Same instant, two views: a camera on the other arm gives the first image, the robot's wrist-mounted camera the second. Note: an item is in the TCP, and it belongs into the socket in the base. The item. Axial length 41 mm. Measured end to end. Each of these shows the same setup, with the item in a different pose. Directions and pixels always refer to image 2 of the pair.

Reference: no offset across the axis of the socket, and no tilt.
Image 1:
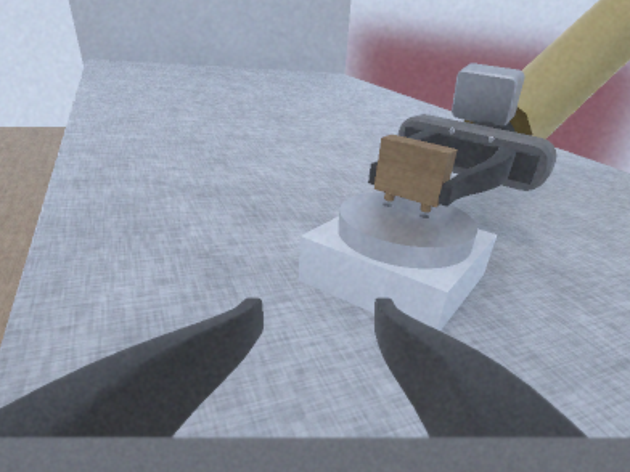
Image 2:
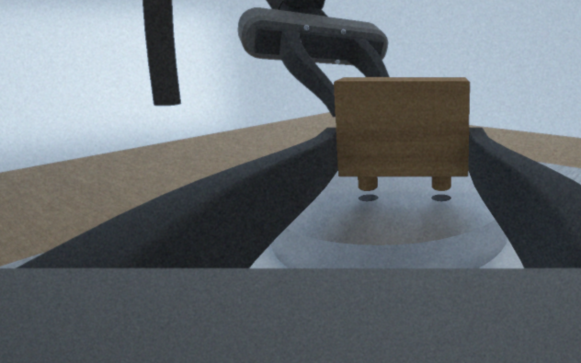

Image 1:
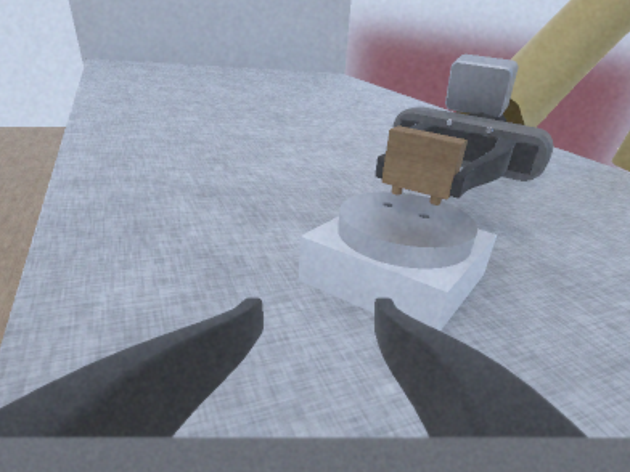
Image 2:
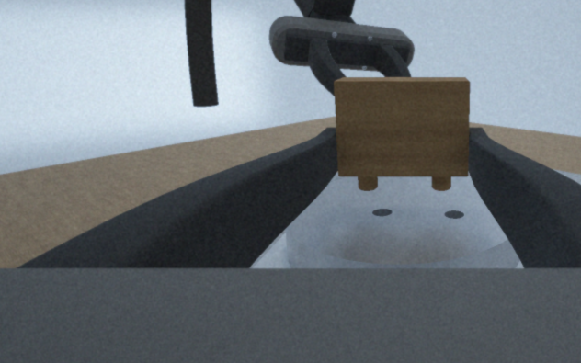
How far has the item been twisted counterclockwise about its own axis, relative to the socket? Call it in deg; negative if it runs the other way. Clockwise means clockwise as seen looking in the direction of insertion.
4.3
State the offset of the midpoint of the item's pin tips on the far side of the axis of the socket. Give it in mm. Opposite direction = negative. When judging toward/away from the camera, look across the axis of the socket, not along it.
0.4
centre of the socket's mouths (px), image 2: [418, 213]
